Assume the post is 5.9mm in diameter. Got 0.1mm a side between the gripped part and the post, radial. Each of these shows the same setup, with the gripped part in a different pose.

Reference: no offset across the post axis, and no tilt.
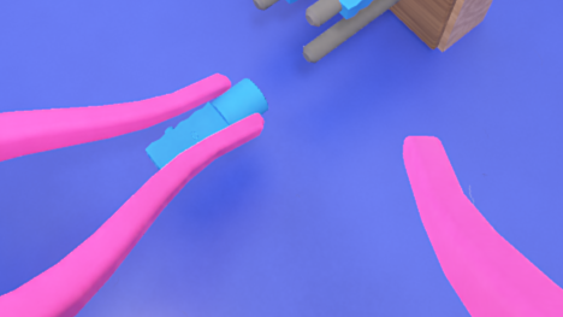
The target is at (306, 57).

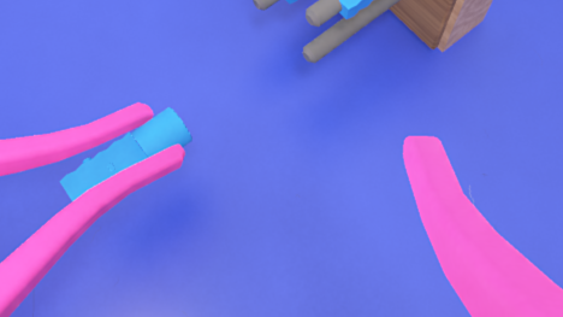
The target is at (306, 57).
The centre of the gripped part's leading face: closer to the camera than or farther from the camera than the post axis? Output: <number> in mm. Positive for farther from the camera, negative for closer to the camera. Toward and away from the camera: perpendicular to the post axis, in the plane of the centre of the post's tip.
-2.2
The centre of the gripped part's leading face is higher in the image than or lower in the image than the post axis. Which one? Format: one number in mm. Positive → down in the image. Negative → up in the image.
-5.8
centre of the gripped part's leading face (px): (181, 123)

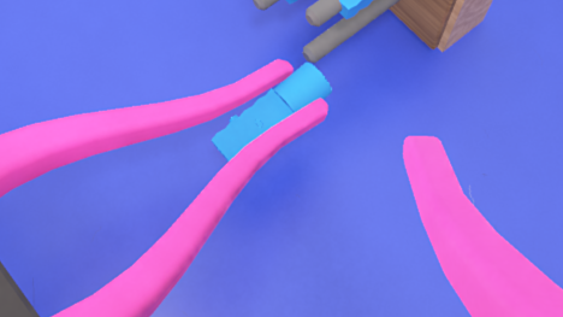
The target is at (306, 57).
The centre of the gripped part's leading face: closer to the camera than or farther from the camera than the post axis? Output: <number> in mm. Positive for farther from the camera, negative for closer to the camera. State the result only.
-7.1
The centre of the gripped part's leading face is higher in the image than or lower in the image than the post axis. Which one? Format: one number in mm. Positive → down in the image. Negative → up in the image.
6.9
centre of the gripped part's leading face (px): (319, 77)

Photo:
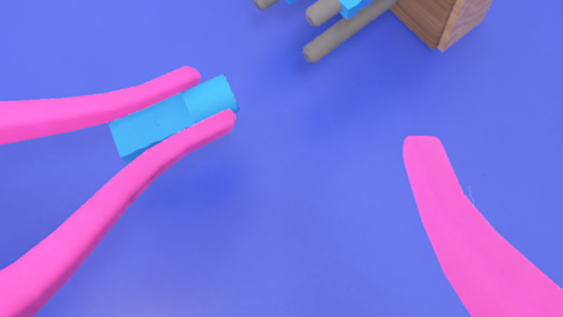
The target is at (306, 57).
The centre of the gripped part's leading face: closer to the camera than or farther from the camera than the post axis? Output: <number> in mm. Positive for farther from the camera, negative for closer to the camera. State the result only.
-3.6
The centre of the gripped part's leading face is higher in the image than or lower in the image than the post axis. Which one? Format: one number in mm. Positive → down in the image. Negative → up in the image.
-4.5
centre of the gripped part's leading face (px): (232, 92)

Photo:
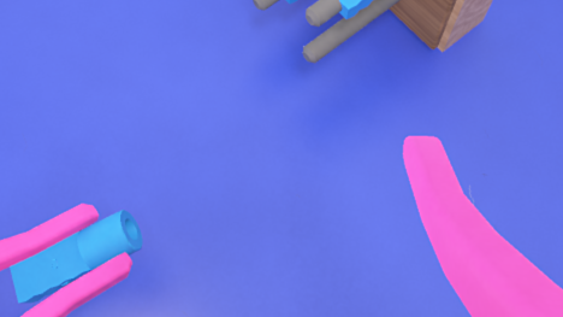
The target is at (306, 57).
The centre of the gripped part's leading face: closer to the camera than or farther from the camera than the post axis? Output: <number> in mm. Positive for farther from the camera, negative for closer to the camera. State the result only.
-4.0
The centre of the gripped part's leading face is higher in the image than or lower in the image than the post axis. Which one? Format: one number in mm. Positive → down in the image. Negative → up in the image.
9.3
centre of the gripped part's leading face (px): (131, 229)

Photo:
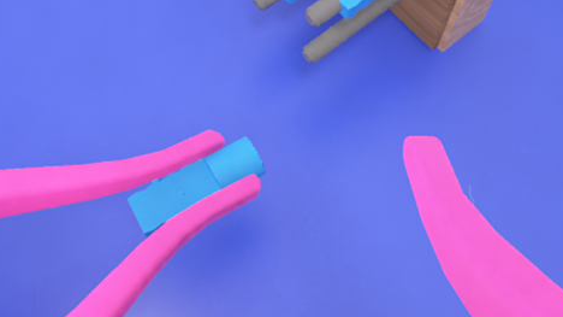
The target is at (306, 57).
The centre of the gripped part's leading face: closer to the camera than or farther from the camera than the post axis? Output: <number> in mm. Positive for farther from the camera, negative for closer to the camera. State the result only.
-9.9
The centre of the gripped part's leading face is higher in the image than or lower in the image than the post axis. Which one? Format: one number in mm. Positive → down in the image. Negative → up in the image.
13.3
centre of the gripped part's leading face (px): (255, 155)
